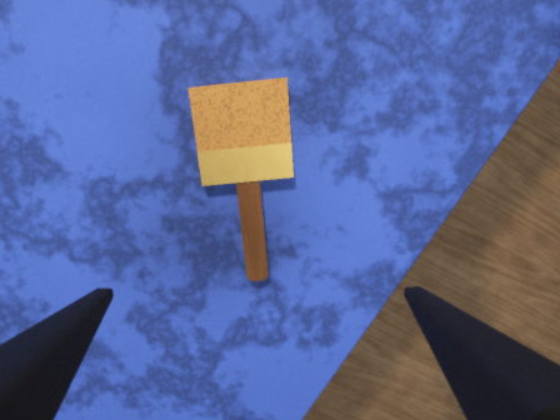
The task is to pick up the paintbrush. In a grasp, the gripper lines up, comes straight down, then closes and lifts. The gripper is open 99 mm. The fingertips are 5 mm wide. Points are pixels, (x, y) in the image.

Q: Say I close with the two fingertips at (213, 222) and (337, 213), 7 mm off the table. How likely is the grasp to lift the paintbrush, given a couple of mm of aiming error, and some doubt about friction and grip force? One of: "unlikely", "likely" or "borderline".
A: likely
